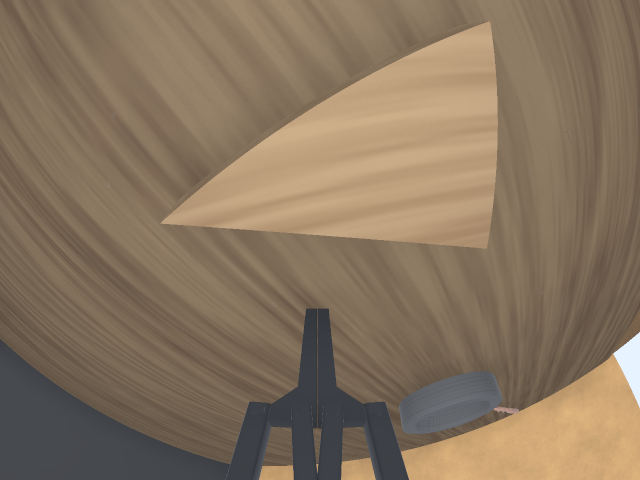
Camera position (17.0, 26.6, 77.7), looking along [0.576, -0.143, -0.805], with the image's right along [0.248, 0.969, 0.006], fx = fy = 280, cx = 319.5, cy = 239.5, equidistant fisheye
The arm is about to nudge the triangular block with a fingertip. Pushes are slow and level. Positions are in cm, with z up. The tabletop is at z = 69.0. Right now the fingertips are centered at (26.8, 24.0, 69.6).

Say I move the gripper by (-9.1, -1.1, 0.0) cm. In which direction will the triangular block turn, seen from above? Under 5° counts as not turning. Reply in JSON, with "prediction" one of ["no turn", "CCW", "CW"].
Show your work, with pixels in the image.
The push goes from (317, 314) to (204, 126).
In the image, it goes mostly up.
The center of mass is at (377, 158).
The push's line passes left of the center of mass.
Pushing up, left of the center of mass, turns it clockwise.
Answer: {"prediction": "CW"}
